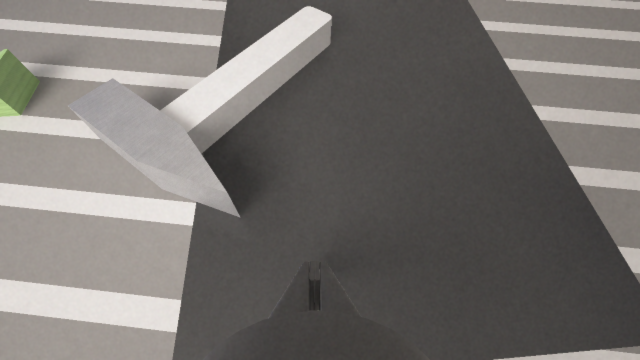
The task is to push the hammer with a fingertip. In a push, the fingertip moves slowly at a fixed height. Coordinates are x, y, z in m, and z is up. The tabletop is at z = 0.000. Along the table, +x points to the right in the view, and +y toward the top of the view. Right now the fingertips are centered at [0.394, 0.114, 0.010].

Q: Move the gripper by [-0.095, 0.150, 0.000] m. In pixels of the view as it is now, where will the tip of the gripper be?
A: [193, 76]

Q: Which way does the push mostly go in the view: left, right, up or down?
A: up

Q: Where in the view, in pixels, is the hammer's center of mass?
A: [161, 136]

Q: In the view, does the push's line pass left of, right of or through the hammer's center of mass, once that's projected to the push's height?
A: Right of it

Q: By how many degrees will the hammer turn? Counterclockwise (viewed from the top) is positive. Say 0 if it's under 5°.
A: 42

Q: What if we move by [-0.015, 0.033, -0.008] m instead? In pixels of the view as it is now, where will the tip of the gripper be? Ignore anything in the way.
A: [289, 222]

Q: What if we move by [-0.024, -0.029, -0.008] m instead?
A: [265, 339]
